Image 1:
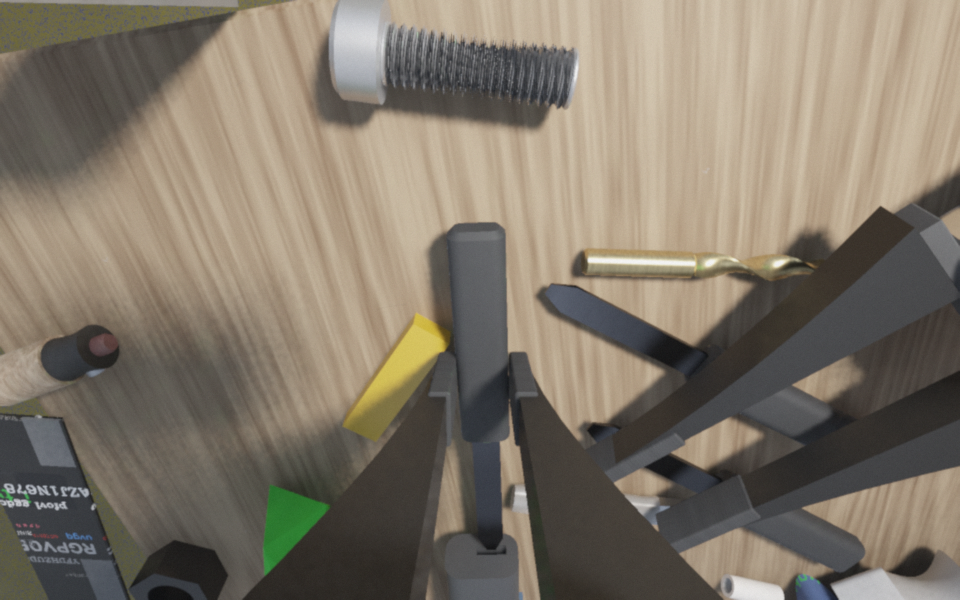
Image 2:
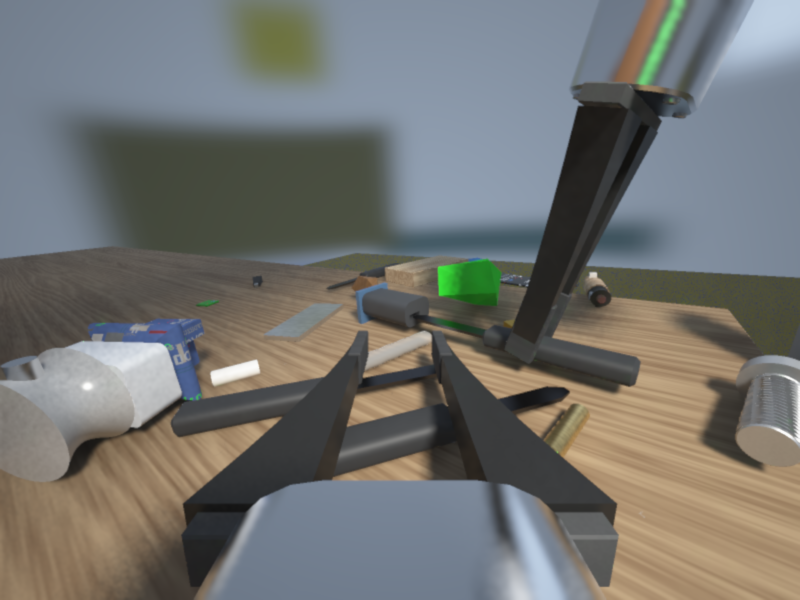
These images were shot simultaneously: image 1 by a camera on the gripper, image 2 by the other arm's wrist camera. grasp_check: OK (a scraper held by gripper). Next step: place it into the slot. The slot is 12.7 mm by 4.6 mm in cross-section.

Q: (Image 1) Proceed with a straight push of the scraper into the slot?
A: Yes. It's lined up and straight, so guide it straight in.

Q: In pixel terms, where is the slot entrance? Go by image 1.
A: (491, 550)

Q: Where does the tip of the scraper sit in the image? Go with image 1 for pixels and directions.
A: (491, 548)

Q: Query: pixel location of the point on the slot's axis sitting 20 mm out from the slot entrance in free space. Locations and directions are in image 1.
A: (489, 517)

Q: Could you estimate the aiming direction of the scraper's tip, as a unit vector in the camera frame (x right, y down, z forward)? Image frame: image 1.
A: [0.04, 0.88, 0.47]

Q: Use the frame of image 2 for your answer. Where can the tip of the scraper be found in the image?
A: (414, 316)

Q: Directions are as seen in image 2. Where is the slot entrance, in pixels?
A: (414, 315)

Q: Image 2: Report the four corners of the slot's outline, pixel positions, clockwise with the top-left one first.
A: (409, 315), (419, 310), (419, 316), (409, 320)

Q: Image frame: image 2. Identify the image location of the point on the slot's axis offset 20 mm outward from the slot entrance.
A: (434, 320)

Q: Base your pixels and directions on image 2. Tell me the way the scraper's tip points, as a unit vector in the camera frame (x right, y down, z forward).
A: [-0.74, -0.16, 0.66]

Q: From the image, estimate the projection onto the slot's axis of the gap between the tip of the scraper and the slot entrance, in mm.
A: 0 mm

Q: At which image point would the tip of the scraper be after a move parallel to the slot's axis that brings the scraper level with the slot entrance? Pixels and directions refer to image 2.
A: (414, 316)

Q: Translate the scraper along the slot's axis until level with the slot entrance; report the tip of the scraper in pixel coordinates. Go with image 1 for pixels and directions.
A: (491, 548)
